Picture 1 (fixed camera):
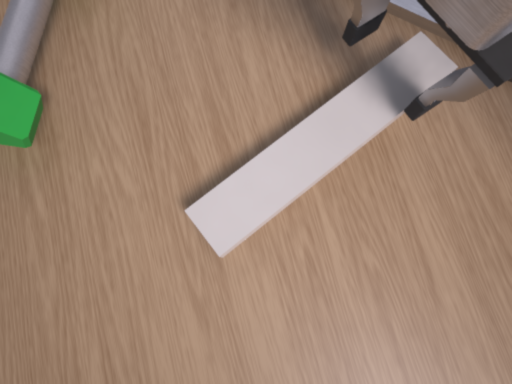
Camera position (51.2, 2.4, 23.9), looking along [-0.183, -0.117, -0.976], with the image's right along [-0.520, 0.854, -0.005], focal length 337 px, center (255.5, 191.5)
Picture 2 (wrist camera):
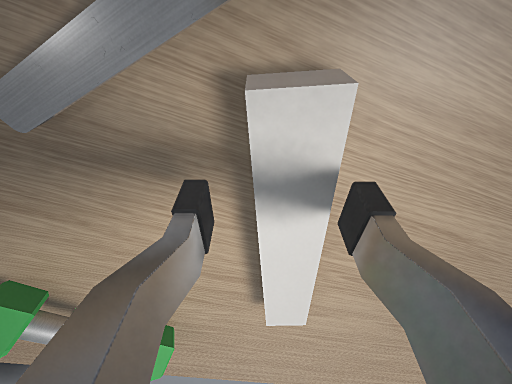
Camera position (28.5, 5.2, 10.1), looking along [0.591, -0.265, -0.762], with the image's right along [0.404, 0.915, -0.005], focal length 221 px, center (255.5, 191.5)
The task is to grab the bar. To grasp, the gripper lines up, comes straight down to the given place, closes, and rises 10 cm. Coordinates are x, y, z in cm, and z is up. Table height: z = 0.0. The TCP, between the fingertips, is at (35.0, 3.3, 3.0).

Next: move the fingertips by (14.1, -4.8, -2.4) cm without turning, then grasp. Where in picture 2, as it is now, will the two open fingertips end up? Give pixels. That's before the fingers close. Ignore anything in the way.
(249, 299) and (310, 300)

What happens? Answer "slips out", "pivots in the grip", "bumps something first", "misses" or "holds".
holds

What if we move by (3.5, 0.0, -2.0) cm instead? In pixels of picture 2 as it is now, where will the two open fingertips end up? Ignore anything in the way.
(247, 219) and (343, 220)

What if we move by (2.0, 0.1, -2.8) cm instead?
(238, 193) and (337, 194)

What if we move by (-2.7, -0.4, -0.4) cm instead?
(168, 151) and (318, 153)
